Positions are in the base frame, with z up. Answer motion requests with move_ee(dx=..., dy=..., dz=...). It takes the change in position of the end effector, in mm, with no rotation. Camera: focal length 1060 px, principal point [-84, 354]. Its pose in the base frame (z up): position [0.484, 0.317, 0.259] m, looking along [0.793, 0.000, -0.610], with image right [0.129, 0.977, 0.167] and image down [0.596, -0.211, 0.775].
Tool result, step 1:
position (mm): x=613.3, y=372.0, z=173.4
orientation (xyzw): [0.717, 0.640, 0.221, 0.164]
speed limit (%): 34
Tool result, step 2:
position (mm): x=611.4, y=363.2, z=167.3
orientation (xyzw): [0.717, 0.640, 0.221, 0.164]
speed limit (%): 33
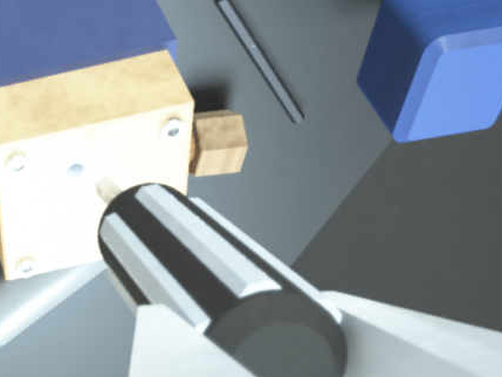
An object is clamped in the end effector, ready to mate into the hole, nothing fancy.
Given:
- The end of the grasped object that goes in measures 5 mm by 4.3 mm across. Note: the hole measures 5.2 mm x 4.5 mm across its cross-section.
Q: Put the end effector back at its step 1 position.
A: move_ee(dx=1.9, dy=8.8, dz=6.1)
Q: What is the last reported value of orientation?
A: [0.717, 0.640, 0.221, 0.164]
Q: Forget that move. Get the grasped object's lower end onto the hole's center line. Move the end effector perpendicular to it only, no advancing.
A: move_ee(dx=1.1, dy=-4.7, dz=0.0)
